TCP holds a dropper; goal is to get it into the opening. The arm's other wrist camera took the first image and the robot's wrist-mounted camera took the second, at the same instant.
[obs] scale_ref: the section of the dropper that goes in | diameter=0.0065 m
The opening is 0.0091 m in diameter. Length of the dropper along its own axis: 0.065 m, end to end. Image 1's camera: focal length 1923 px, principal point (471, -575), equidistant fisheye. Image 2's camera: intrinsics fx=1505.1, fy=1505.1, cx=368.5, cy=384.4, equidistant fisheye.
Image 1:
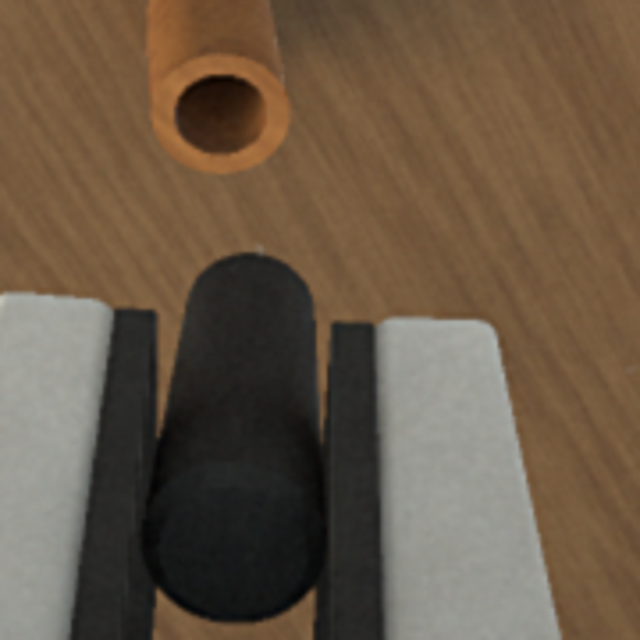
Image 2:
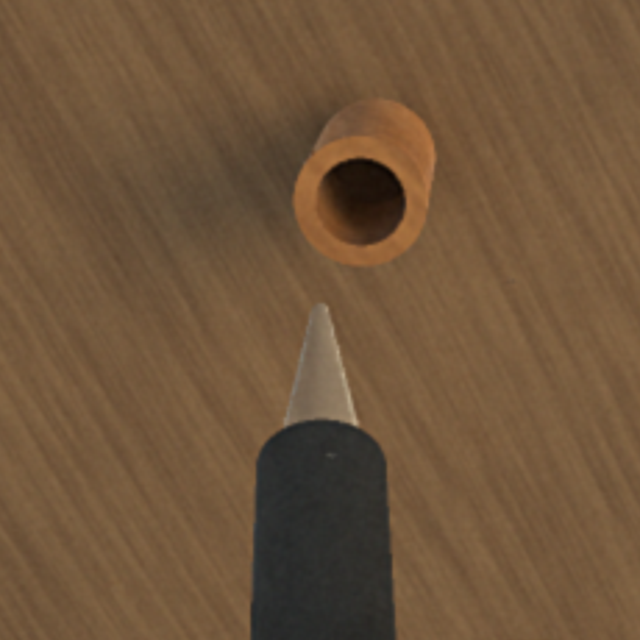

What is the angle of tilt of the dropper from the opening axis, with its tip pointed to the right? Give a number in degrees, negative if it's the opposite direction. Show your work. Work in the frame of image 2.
Tip at (320, 309)
30 mm back along its center line: (322, 575)
If it were straight, that would be at (270, 453)
The difference has a component of 46.1 px to the right
At about 15.16 px/mm, that's 46.1 / 15.16 = 3.0 mm
Its rear end leans asin(3.0 / 30) = 6° that way, so its tip points to the left
Answer: -6
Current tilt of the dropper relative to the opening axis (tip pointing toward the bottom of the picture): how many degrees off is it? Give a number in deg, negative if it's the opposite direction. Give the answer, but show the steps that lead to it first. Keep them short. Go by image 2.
Tip at (320, 309)
30 mm back along its center line: (322, 575)
If it were straight, that would be at (270, 453)
The difference has a component of 131.6 px toward the bottom of the picture
At about 13.74 px/mm, that's 131.6 / 13.74 = 9.6 mm
Its rear end leans asin(9.6 / 30) = 19° that way, so its tip points toward the top of the picture
Answer: -19
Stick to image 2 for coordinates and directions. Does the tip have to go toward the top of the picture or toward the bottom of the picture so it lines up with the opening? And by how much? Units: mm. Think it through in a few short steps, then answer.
Tip at (320, 309), opening at (360, 202)
Gap along the axis ≈ 28.1 mm
Pushed straight in, it lands at (349, 223)
Its miss has a component of 21.8 px toward the bottom of the picture
Scale that way ≈ 9.69 px/mm
Offset = 21.8 / 9.69 = 2.2 mm
Answer: 2.2 mm up
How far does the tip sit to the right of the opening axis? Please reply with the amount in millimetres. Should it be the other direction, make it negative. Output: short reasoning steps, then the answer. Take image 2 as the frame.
Tip at (320, 309), opening at (360, 202)
Gap along the axis ≈ 28.1 mm
Pushed straight in, it lands at (349, 223)
Its miss has a component of 11.0 px to the left
Scale that way ≈ 9.98 px/mm
Offset = 11.0 / 9.98 = 1.1 mm
Answer: -1.1
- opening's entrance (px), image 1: (220, 114)
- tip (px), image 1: (255, 250)
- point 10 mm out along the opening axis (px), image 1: (227, 166)
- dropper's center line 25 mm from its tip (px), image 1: (248, 334)
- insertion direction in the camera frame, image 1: [-0.18, -0.15, 0.97]
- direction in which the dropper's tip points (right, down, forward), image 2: [-0.03, -0.63, 0.77]
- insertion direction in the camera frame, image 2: [0.08, -0.35, 0.93]
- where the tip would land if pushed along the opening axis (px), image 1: (233, 94)
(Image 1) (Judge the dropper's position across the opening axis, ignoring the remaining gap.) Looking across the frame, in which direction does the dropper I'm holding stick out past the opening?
To the right.
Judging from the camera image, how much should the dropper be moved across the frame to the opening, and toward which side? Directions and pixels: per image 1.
1.4 mm toward the left
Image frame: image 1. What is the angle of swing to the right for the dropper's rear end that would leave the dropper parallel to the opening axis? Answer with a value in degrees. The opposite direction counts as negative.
3
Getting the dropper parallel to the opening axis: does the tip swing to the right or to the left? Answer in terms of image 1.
left
